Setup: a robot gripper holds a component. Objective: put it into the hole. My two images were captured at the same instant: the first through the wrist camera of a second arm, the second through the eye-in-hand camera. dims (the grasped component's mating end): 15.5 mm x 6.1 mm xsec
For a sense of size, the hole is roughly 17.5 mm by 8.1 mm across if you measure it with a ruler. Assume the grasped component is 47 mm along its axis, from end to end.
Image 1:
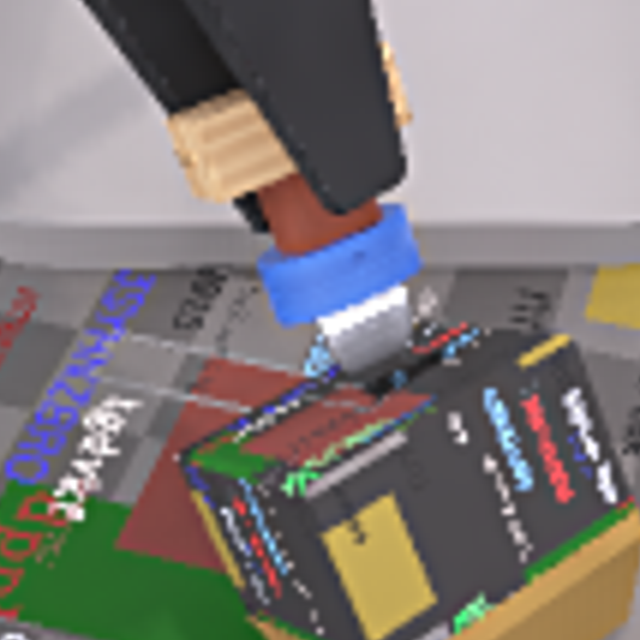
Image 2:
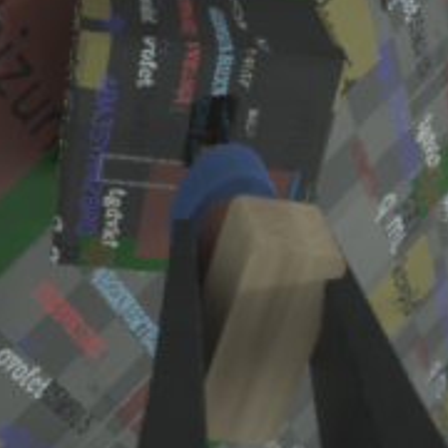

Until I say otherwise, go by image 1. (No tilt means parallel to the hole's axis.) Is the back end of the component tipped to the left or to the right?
right
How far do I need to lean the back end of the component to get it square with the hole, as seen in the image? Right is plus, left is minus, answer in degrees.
-3°
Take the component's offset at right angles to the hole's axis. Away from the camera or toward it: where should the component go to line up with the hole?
Away from it
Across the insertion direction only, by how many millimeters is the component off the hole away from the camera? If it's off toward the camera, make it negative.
-2 mm
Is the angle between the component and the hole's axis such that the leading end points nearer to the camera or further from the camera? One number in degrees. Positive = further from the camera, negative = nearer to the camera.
+3
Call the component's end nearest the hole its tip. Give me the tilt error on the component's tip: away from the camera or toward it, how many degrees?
Away from the camera, 3°
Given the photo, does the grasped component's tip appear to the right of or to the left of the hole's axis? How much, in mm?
4 mm left
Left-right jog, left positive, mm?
-4 mm
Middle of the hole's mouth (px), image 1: [407, 371]
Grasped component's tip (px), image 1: [373, 357]
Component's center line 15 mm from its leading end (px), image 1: [344, 273]
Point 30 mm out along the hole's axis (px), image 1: [339, 203]
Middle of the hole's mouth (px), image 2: [209, 135]
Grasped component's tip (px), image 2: [205, 170]
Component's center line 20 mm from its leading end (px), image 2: [226, 235]
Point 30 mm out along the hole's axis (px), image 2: [229, 234]
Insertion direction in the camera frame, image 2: [-0.07, -0.44, 0.89]
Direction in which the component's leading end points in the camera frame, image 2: [-0.14, -0.43, 0.89]
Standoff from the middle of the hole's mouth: 5 mm
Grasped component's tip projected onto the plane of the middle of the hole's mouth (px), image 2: [203, 156]
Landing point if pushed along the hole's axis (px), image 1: [384, 383]
